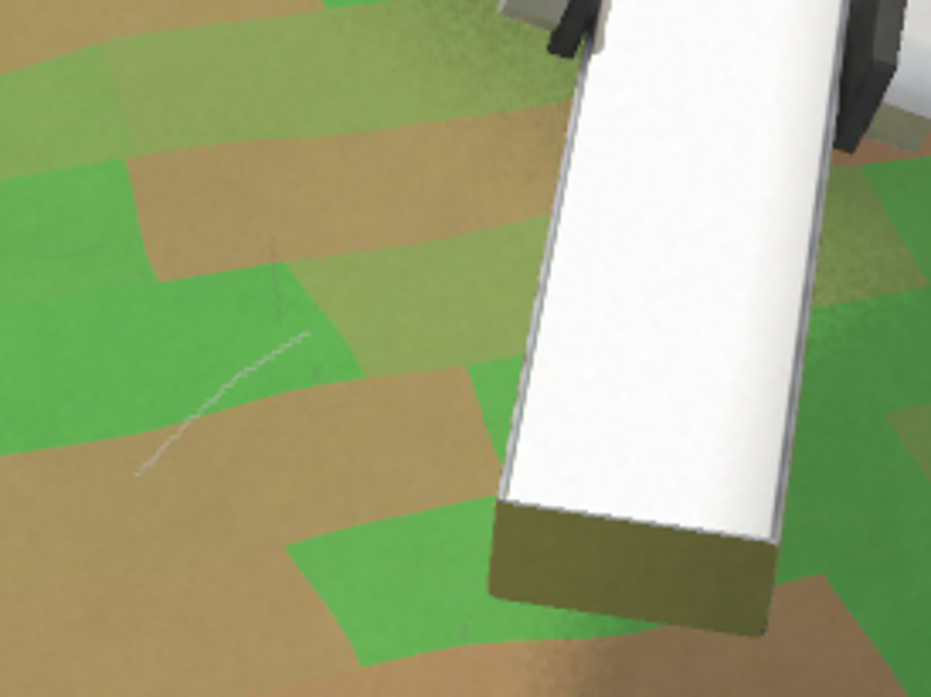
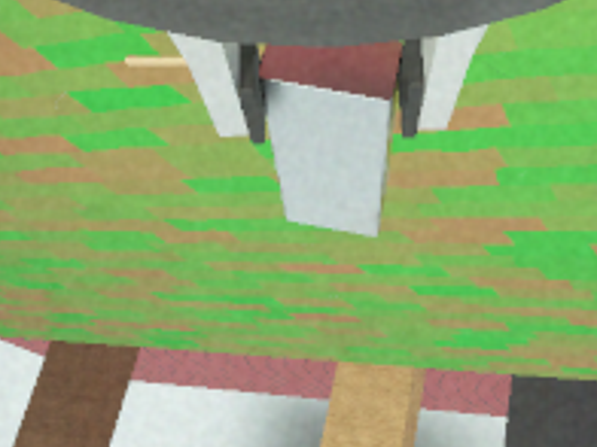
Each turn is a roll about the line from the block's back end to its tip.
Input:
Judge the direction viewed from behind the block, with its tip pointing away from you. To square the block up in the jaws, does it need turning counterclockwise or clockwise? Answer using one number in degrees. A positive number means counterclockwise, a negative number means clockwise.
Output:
+13.5
